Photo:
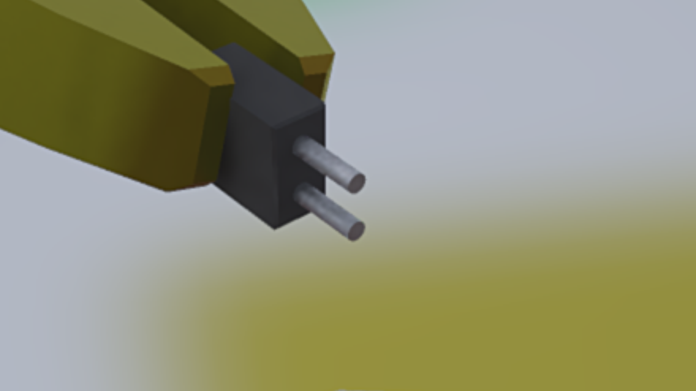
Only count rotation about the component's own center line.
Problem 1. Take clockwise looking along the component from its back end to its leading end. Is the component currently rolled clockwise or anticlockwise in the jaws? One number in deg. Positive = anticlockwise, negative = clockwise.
-16

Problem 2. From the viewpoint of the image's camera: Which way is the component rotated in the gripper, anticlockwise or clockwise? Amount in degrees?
16 deg anticlockwise

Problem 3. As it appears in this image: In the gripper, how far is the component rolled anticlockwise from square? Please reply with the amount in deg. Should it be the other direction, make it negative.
+16

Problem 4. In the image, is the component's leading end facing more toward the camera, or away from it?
Toward

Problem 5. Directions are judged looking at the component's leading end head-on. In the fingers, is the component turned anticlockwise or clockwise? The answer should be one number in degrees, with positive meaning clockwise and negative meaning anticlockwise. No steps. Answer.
-16
